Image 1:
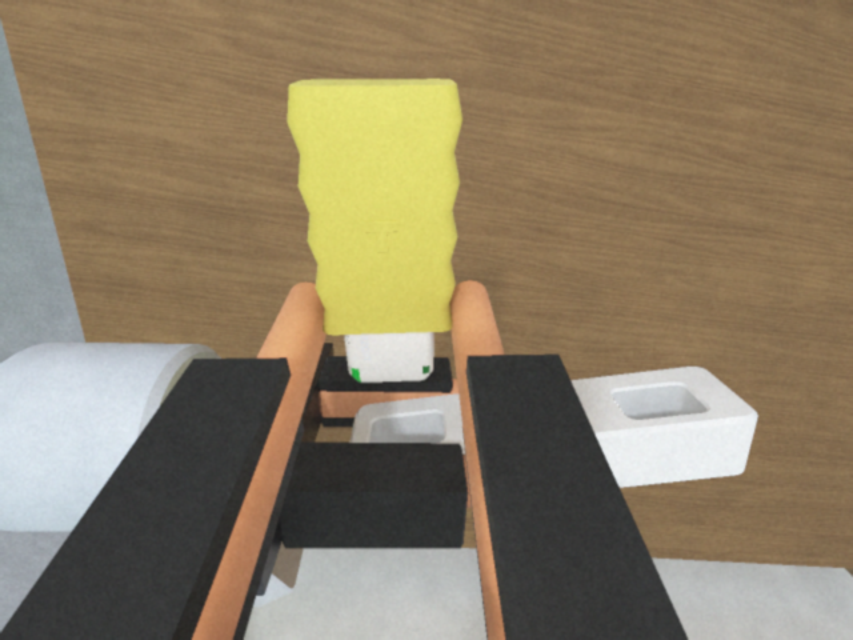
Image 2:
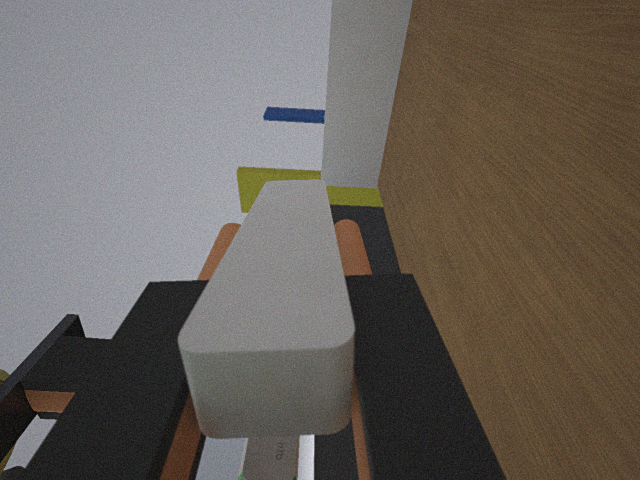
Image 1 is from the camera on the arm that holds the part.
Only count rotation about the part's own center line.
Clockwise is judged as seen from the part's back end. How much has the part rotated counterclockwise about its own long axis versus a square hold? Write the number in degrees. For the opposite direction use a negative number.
2
